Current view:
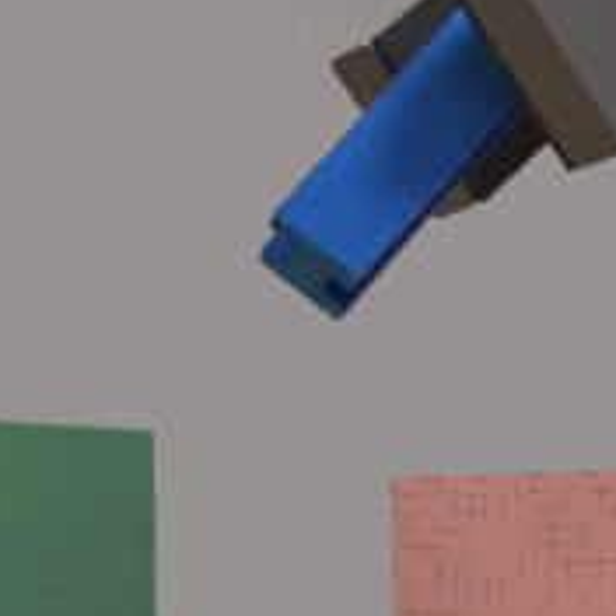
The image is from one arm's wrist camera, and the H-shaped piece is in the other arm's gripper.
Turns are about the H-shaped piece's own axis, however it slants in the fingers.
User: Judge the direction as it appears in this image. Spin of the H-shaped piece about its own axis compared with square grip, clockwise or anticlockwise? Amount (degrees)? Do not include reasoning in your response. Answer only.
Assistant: 26° anticlockwise
